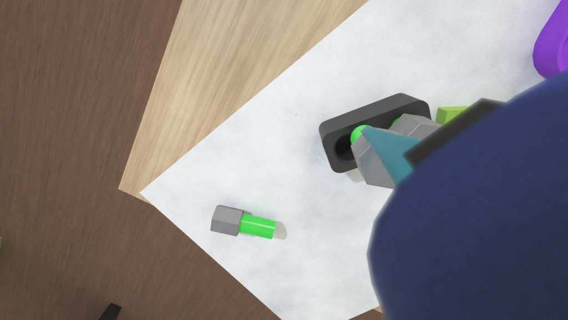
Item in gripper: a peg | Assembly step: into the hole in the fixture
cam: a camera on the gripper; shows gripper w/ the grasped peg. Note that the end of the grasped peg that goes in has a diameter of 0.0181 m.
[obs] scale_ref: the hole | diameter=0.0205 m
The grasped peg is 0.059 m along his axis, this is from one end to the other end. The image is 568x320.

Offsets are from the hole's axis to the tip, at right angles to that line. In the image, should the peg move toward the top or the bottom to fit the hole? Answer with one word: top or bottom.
bottom
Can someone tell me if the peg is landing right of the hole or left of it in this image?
It's landing right of it.
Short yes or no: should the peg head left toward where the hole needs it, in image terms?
Yes
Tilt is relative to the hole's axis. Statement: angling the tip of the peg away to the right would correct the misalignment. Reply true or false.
false
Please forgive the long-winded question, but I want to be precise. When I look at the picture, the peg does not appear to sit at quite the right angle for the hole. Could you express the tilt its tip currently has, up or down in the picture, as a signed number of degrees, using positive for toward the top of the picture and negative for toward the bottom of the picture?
-7.1°
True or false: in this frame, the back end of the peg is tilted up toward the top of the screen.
True
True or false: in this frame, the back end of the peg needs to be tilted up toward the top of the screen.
False
